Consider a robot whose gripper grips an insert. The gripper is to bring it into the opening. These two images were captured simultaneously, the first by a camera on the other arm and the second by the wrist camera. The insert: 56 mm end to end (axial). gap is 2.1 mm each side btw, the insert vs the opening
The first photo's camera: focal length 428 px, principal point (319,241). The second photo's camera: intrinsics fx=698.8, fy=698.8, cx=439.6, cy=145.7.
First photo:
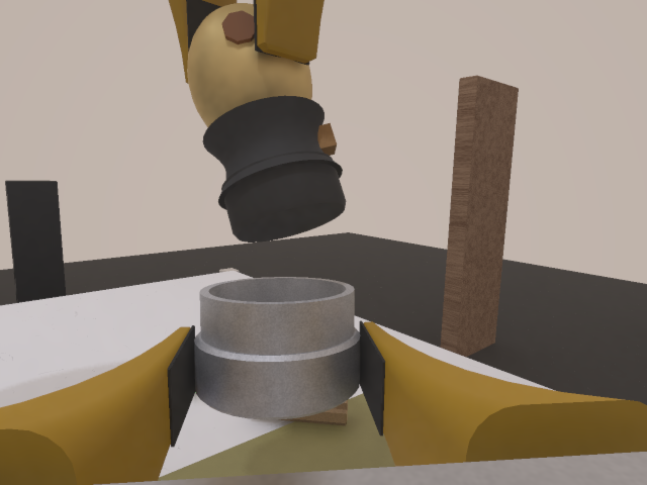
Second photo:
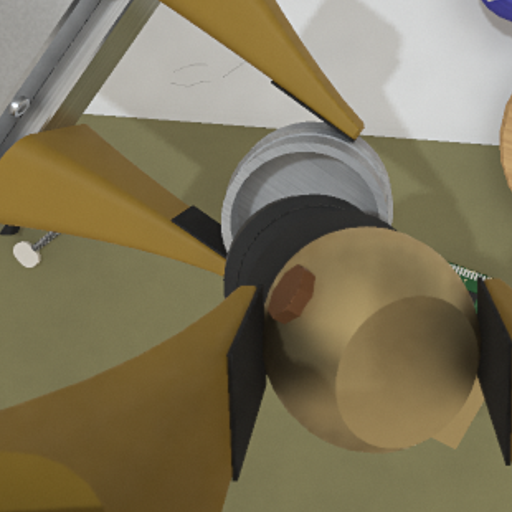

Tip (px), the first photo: (291,223)
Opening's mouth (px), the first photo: (278,288)
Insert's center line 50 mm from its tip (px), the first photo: (242,51)
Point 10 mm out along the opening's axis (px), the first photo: (278,247)
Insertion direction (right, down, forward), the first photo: [0.00, 1.00, 0.06]
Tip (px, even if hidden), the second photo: (296,263)
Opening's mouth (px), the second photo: (305,223)
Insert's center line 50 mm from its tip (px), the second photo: (393,356)
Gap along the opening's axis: 15.8 mm
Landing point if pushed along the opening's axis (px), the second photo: (303,240)
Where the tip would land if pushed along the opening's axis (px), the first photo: (292,286)

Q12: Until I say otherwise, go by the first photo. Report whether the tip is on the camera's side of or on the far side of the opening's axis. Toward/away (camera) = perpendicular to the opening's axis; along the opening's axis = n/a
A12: Far side

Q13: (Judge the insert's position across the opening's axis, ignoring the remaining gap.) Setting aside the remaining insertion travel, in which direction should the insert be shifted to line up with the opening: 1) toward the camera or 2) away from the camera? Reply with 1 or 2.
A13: 1

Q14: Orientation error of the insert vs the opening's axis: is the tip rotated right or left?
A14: Right

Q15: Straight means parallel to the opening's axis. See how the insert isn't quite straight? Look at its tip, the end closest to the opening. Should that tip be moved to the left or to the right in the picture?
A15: Left

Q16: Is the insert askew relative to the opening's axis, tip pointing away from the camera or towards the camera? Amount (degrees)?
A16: Towards, 16°

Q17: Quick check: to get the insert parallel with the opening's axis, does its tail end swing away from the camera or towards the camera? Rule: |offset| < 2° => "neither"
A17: Towards
